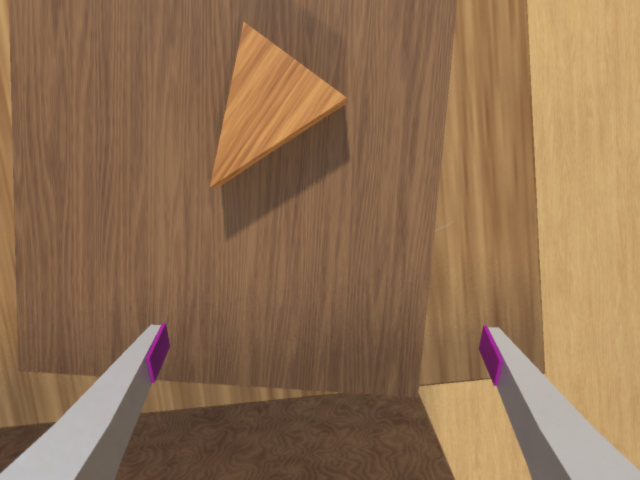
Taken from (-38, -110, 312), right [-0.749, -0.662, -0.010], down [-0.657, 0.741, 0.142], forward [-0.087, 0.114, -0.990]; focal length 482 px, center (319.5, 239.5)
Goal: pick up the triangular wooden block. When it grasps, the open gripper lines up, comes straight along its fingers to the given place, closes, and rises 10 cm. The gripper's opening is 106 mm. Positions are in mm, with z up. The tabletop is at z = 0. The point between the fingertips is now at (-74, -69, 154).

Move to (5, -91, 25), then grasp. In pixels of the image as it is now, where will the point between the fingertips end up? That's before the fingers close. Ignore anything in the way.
(248, 147)

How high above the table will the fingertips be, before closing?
25 mm

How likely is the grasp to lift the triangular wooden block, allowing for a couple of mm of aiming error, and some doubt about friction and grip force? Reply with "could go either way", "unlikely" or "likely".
could go either way
